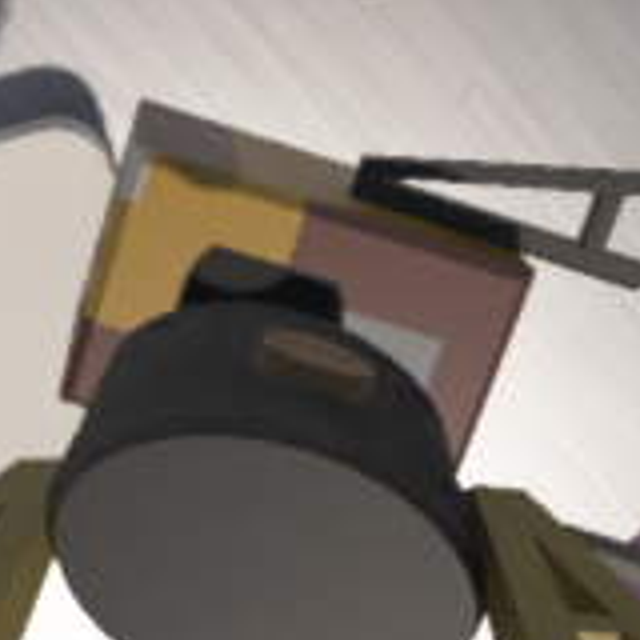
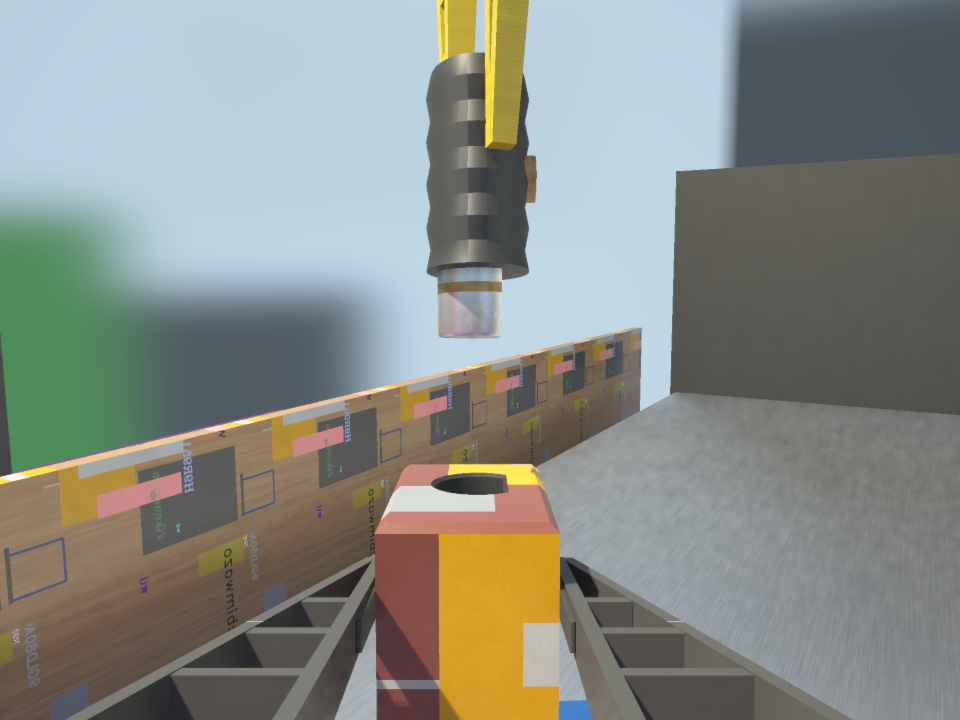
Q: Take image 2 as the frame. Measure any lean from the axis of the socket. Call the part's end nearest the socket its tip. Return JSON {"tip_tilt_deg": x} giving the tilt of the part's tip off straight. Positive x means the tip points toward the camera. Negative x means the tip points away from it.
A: {"tip_tilt_deg": 5}
